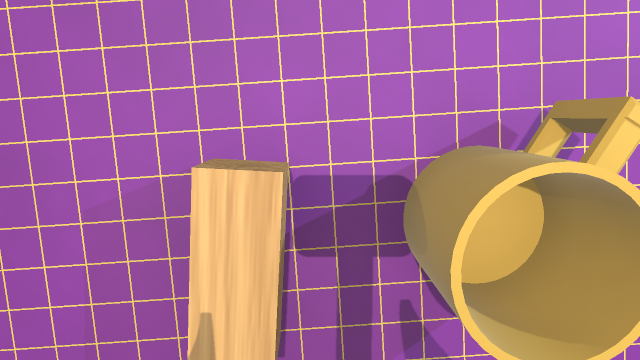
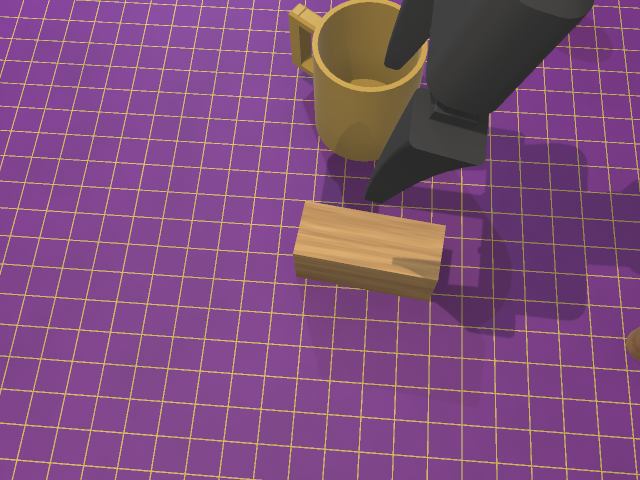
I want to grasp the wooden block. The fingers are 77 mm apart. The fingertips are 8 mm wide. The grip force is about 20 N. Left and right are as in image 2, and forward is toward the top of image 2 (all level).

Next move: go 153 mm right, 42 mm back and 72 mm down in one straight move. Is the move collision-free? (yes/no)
yes
